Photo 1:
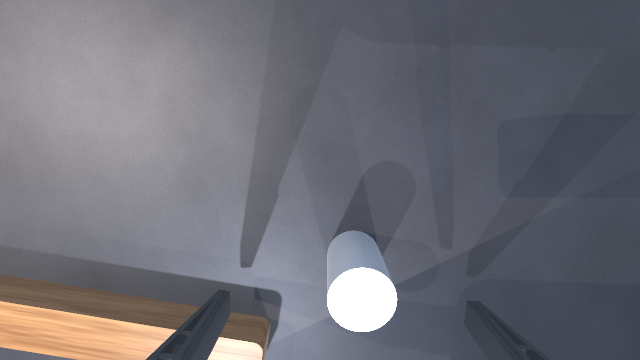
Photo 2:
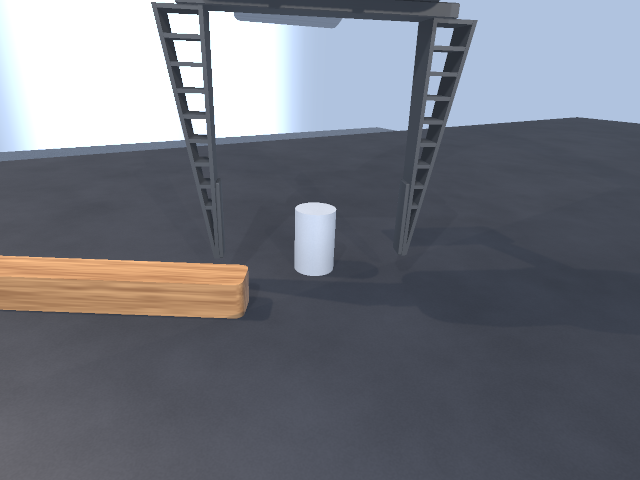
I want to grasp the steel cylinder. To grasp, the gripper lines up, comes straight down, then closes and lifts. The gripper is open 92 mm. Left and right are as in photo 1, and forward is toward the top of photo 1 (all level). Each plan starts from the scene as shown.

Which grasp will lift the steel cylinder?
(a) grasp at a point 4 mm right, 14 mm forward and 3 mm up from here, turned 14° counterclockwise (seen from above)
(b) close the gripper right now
(a)

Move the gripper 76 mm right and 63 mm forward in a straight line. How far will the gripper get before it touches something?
All the way

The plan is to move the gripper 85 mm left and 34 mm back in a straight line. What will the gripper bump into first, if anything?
The hammer

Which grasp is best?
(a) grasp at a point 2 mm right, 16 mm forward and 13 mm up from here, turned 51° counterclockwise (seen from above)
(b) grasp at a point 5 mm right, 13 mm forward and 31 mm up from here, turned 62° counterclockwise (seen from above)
(a)

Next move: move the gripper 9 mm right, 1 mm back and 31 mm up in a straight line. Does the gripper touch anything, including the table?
No

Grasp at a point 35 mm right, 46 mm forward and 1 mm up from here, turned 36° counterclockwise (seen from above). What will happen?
A finger hits the steel cylinder on the way in.

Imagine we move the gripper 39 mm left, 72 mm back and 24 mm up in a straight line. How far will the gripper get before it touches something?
All the way

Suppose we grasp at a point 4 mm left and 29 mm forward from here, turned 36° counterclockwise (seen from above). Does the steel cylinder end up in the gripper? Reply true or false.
false

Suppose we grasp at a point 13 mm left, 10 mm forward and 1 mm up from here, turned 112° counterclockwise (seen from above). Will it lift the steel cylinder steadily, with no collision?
No.

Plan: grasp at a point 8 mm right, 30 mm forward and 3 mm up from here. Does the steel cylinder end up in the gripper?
No
